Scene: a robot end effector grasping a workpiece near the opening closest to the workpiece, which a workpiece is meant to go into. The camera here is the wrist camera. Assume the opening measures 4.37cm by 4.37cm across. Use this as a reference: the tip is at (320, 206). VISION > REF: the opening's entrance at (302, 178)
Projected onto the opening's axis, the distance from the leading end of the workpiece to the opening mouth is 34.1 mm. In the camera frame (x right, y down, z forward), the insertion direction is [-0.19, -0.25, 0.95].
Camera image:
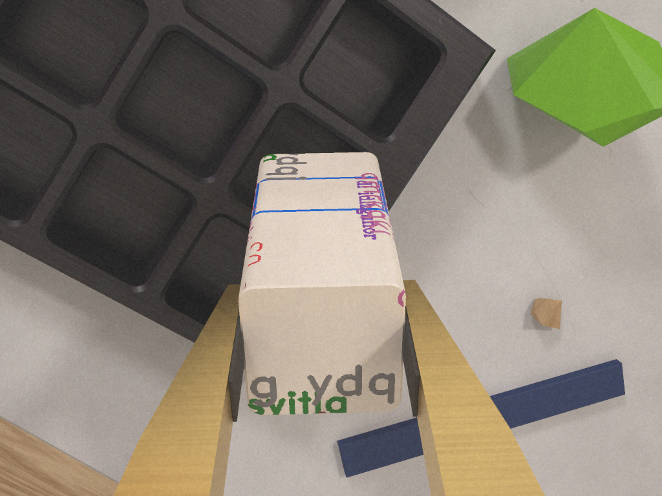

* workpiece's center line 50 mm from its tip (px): (321, 278)
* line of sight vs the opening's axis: 13 degrees
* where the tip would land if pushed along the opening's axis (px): (305, 190)
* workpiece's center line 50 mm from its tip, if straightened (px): (349, 238)
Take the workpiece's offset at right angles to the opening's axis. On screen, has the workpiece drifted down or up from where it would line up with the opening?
Down
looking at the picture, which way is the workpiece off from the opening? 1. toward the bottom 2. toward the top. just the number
1
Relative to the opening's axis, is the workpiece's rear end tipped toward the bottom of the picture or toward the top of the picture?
down
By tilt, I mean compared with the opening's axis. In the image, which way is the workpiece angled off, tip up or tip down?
Tip up
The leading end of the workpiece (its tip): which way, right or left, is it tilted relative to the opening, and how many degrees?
Right, 9°
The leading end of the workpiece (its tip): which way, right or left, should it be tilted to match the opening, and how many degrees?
Left, 9°
